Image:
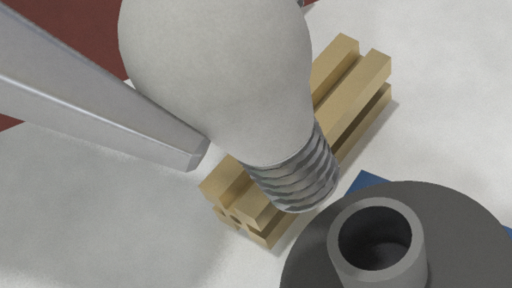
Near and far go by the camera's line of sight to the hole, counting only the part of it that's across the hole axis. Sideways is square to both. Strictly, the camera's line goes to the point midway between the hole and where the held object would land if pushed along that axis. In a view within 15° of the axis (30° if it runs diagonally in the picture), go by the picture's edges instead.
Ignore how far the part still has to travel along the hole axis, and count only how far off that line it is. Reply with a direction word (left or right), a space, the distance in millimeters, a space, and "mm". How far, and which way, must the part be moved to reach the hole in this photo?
right 16.2 mm
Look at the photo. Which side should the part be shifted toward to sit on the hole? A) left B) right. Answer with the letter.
B
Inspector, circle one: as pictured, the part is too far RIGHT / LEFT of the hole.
Left
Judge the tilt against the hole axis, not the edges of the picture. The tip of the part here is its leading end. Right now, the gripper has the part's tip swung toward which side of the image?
Right
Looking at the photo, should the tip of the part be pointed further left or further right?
It should be pointed further left.
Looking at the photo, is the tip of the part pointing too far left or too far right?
It's pointing too far right.
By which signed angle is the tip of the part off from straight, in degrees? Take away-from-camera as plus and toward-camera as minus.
-2.5°
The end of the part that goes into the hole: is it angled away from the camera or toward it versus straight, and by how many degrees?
Toward the camera, 2.5°
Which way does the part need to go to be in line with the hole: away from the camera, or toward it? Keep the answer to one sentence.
It needs to go toward the camera.
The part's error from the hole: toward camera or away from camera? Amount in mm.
Away from camera, 11.8 mm.
